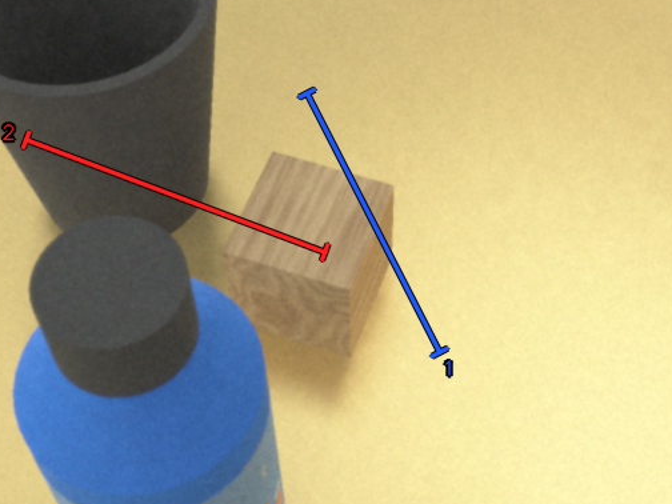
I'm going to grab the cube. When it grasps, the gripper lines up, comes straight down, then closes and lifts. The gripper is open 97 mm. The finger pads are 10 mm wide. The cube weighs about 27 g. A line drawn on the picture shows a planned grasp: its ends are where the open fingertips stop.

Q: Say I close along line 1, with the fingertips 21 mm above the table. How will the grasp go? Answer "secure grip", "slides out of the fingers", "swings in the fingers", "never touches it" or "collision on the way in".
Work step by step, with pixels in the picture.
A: Open fingertips: (307, 93) and (439, 352)
Way in: clear.
The fingers overlap it by 15 mm from their tips.
They meet a corner or a slope.
That's too steep for friction to hold.
Answer: slides out of the fingers
